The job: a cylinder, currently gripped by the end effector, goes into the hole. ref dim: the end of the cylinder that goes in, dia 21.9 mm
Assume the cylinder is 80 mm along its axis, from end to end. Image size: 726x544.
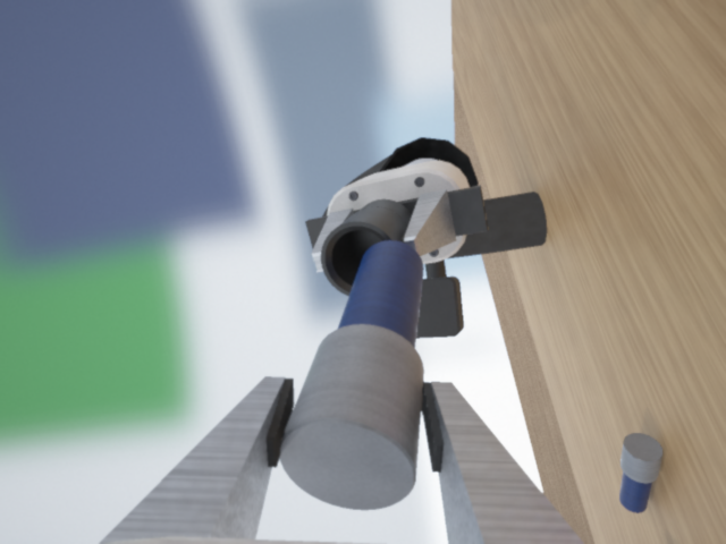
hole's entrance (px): (359, 261)
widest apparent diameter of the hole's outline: 61 px
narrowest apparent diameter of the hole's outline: 56 px
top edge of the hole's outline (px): (359, 231)
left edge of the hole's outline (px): (329, 259)
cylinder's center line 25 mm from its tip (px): (383, 307)
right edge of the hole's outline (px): (389, 263)
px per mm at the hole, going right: 2.6
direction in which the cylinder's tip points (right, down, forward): [0.18, -0.50, 0.85]
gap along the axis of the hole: 4.2 mm
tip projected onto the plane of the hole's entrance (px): (394, 262)

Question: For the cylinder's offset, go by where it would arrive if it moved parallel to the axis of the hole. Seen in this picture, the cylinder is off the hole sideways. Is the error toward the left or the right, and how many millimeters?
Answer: Toward the right, 13.3 mm

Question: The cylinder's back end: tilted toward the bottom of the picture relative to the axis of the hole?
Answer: yes

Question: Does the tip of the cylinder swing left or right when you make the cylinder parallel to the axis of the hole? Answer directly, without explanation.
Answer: right

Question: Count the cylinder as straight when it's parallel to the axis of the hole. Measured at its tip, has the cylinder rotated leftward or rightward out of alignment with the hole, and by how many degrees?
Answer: Leftward, 3°
